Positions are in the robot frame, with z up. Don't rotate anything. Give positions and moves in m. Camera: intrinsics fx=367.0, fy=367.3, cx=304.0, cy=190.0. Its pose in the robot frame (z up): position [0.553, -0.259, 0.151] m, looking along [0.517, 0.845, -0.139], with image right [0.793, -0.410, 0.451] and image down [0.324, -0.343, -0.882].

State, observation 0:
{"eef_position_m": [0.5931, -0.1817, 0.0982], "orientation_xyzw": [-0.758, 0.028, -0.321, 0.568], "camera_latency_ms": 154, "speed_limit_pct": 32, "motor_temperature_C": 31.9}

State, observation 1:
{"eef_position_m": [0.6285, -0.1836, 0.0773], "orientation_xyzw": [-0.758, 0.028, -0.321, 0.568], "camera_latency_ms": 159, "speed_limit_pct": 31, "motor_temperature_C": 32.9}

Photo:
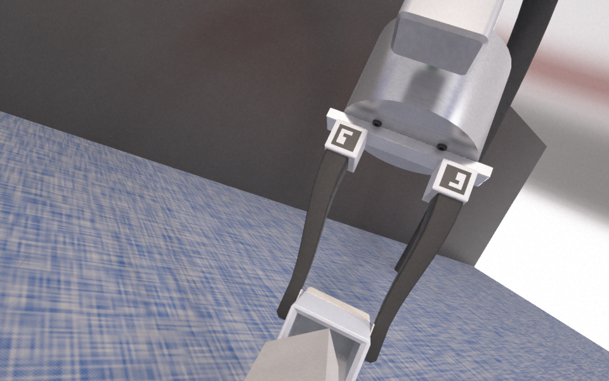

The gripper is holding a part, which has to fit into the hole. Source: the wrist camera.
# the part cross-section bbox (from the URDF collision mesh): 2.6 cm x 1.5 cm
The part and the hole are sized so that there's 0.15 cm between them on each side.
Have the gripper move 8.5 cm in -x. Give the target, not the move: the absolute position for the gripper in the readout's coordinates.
[0.5435, -0.1836, 0.0773]
